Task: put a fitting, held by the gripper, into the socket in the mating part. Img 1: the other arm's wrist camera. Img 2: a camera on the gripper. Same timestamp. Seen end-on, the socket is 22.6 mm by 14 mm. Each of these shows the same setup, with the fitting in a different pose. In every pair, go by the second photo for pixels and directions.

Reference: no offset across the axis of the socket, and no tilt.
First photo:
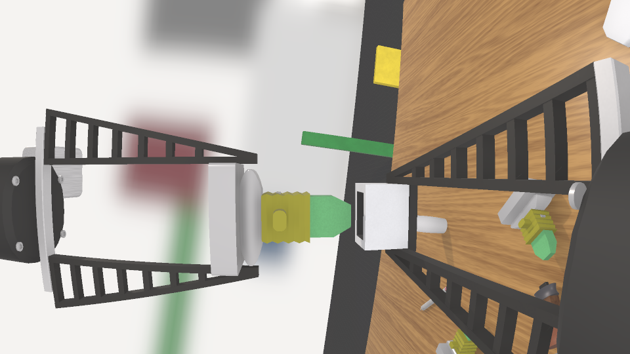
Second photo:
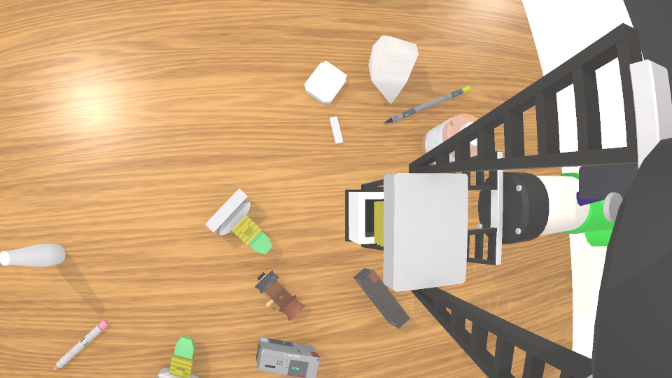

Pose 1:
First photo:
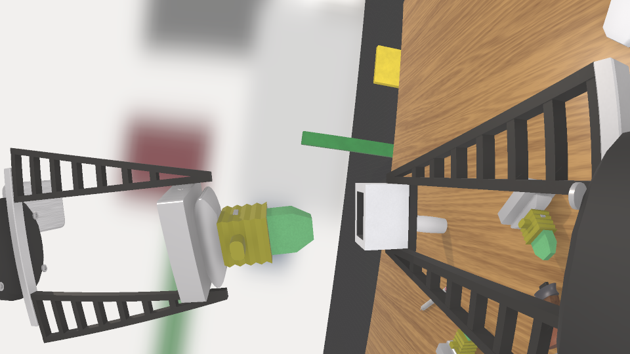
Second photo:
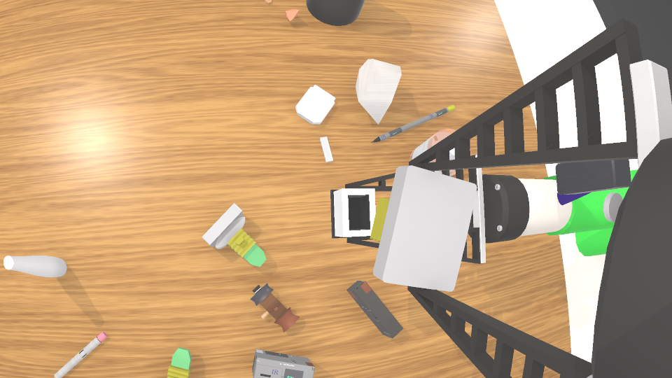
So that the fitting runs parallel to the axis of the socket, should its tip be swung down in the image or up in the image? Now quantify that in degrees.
Down, 6°
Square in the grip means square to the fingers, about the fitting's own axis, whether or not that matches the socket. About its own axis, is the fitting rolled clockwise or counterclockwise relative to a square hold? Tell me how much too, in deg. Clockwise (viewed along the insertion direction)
Clockwise, 14°
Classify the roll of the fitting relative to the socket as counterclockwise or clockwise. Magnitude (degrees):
Clockwise, 14°
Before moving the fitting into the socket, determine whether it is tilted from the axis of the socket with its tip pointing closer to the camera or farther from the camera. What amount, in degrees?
0°
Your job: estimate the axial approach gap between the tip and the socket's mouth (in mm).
24.4 mm

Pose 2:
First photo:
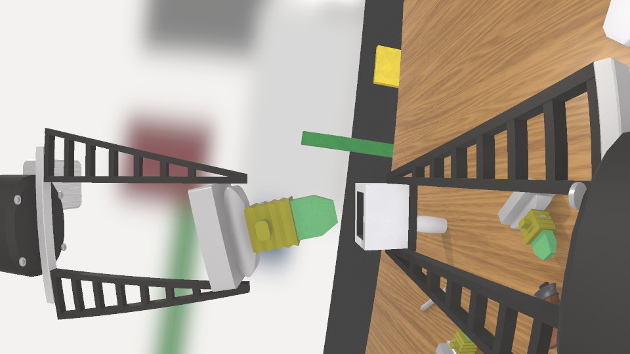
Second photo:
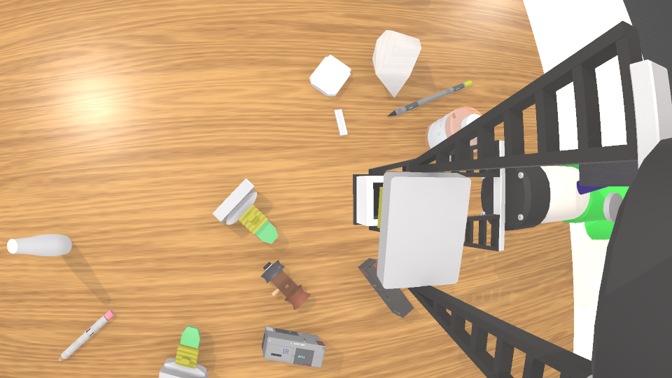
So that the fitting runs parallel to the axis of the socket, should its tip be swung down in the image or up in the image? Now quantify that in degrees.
Down, 12°
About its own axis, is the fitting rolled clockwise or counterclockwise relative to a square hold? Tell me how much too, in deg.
Clockwise, 1°
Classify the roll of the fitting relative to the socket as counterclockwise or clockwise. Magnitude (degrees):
0°
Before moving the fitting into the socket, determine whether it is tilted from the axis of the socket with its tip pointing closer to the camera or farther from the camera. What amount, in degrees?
Farther, 5°
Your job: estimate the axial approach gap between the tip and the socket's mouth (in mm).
12.1 mm

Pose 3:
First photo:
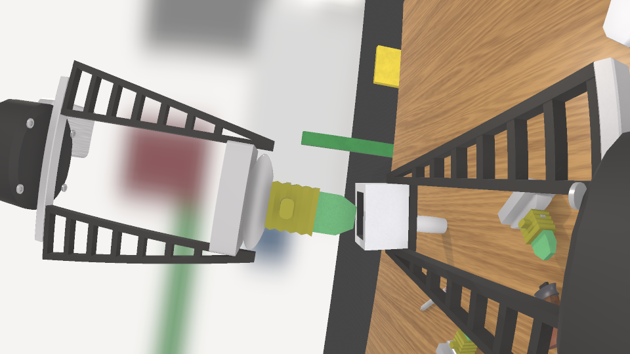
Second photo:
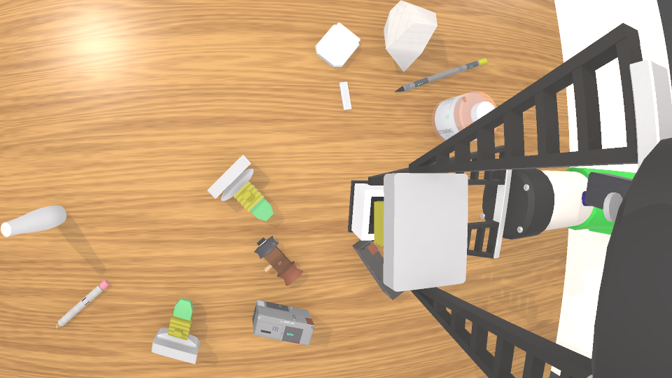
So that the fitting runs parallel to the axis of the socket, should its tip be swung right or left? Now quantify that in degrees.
Right, 1°
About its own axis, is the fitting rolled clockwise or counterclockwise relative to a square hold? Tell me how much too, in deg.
0°
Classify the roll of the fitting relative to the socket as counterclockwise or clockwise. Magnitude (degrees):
Counterclockwise, 1°
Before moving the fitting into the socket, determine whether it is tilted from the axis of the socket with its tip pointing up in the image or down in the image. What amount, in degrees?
Down, 10°
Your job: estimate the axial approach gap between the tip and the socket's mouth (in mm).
2.8 mm
